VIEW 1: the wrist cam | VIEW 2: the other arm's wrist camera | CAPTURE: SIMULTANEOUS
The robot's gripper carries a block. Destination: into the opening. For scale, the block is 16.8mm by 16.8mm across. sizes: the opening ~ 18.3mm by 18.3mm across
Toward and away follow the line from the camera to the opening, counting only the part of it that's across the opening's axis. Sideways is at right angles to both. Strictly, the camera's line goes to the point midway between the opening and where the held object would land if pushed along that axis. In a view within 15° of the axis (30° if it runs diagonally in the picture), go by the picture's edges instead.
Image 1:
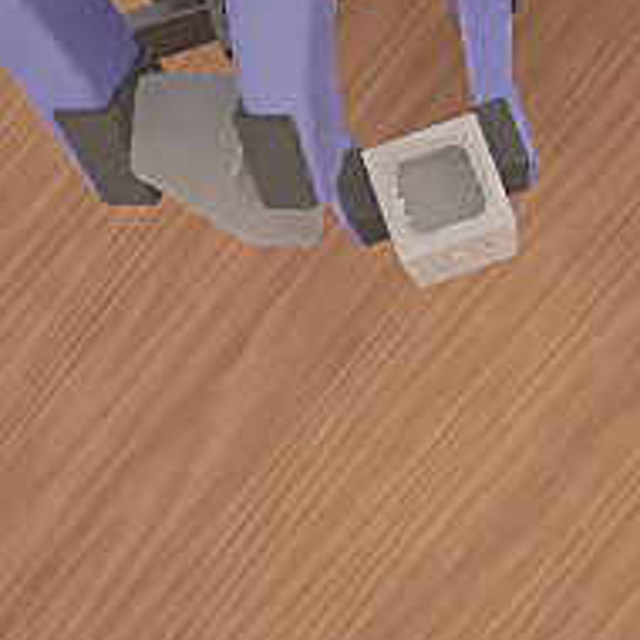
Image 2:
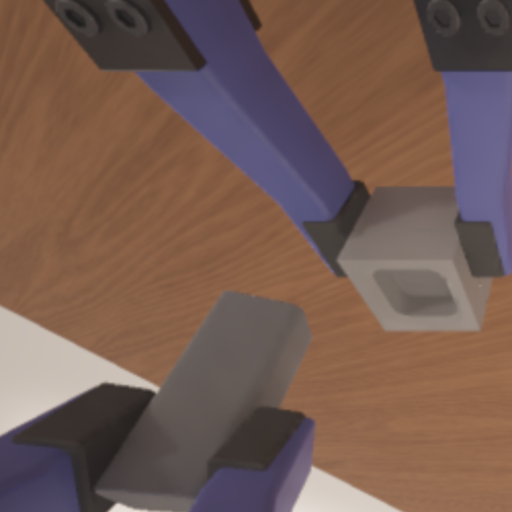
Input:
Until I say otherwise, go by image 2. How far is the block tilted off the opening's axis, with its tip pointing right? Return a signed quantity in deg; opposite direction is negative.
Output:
-1
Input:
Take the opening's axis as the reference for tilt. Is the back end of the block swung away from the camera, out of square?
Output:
Yes
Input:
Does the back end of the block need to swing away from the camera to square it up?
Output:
No
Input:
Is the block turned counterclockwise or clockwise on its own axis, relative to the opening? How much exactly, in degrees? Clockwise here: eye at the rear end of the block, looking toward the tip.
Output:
22 deg clockwise
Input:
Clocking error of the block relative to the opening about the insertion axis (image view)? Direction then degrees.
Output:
CW 22 deg
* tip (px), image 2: (270, 316)
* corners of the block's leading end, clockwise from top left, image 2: (218, 287), (303, 305), (314, 341), (240, 327)
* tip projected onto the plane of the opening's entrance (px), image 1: (297, 220)
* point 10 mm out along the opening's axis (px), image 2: (405, 328)
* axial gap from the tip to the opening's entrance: 8.9 mm
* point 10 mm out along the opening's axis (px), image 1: (432, 170)
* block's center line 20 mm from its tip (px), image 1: (249, 178)
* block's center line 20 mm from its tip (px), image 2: (231, 388)
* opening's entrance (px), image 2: (415, 299)
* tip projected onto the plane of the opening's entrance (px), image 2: (286, 290)
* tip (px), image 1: (284, 208)
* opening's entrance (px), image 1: (438, 186)
